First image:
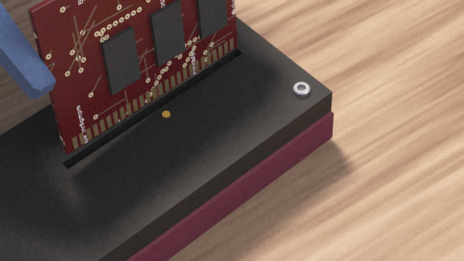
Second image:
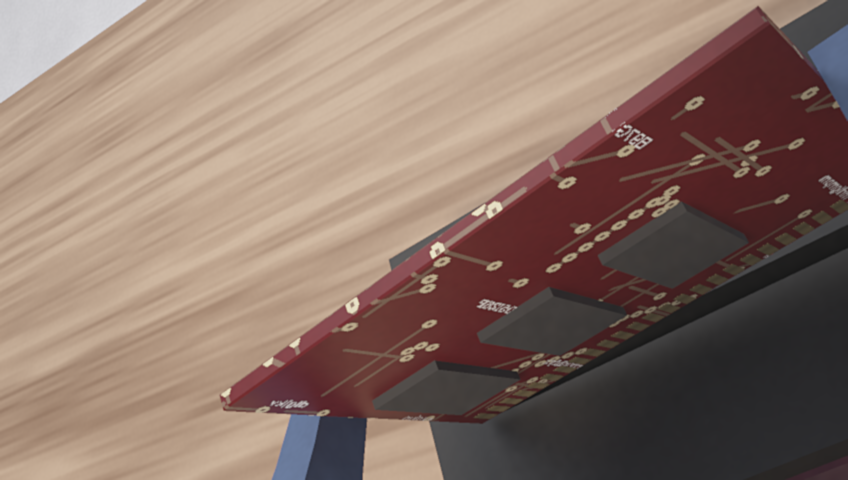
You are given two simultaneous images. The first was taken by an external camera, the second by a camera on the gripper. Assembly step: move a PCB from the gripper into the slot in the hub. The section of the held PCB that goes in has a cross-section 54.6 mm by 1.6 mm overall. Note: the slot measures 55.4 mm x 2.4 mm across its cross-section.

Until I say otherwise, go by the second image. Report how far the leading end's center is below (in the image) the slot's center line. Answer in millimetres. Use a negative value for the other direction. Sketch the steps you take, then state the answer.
Leading end at (668, 307), slot at (681, 316)
Gap along the axis ≈ 3.5 mm
Pushed straight in, it lands at (680, 315)
Its miss has a component of 1.1 px up in the image
Scale that way ≈ 8.6 px/mm
Offset = 1.1 / 8.6 = 0.1 mm
Final answer: -0.1
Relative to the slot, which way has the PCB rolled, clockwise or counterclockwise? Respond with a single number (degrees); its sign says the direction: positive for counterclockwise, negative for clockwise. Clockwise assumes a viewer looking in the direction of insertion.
3
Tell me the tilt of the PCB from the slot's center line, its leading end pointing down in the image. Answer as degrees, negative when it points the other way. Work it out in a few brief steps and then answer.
Leading end at (668, 307)
30 mm back along its center line: (523, 264)
If it were straight, that would be at (535, 219)
The difference has a component of 40.1 px down in the image
At about 10.93 px/mm, that's 40.1 / 10.93 = 3.7 mm
Its rear end leans asin(3.7 / 30) = 7° that way, so its leading end points up in the image
Final answer: -7
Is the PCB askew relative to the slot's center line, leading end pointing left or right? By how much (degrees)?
Right, 3°
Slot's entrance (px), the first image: (156, 105)
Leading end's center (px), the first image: (155, 96)
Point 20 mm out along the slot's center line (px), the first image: (146, 50)
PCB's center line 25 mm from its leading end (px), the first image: (143, 15)
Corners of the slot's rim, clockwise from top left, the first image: (62, 163), (236, 48), (242, 53), (67, 169)
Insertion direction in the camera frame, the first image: [0.05, 0.62, 0.78]
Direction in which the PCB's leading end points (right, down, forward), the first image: [0.05, 0.72, 0.69]
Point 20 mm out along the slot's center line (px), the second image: (604, 265)
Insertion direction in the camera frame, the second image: [0.57, 0.30, 0.76]
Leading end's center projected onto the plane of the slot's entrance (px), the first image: (157, 105)
